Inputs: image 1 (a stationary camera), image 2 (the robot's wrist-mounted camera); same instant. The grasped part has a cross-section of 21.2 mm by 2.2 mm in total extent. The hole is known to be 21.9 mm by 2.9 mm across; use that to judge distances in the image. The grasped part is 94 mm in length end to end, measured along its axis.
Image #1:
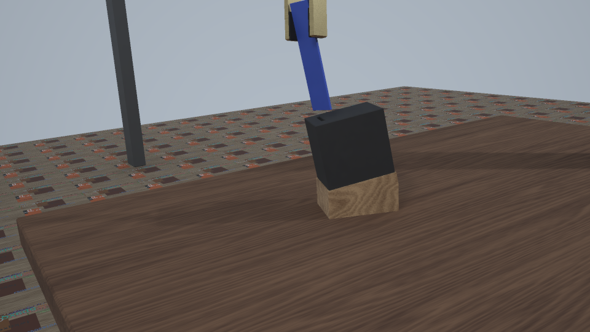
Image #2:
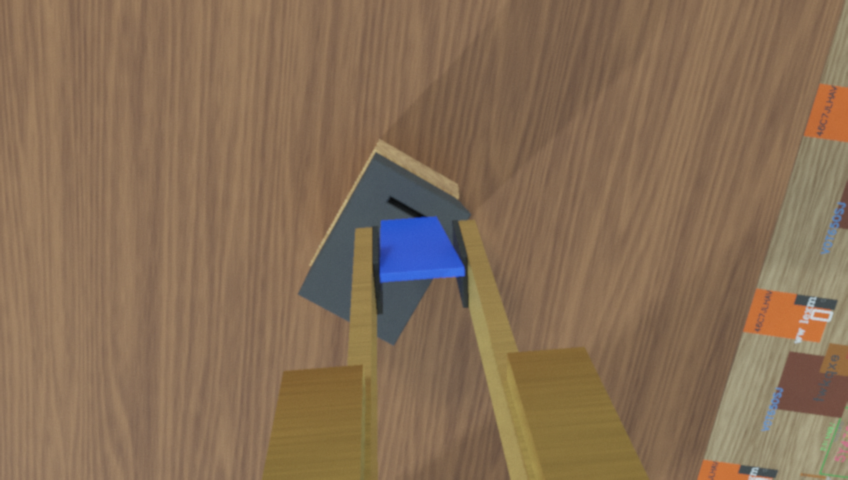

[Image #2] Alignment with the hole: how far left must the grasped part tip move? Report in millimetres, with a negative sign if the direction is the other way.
-2.0
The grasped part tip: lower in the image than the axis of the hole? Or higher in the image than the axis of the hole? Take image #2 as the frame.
lower
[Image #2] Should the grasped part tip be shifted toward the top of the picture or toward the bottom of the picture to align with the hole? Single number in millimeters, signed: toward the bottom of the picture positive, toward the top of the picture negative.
-2.3
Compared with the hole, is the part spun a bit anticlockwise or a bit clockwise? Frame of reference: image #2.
anticlockwise
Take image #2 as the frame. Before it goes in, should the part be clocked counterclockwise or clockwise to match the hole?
clockwise
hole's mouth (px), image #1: (320,118)
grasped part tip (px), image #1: (322,110)
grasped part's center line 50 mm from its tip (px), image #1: (310,54)
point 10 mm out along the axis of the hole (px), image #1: (318,107)
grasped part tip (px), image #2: (408,221)
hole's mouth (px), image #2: (413,212)
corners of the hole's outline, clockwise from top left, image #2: (390,196), (439,223), (435,229), (387,202)
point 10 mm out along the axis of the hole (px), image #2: (414,216)
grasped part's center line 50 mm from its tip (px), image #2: (414,244)
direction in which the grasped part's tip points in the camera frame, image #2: [-0.06, -0.17, 0.98]
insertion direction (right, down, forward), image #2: [-0.06, -0.17, 0.98]
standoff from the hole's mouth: 7.2 mm
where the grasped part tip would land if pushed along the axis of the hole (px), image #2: (408,218)
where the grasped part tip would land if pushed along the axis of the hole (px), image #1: (323,117)
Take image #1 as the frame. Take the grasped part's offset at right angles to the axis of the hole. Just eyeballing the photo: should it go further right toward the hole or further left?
It should go further left.
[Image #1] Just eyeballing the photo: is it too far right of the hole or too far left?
It's too far right.
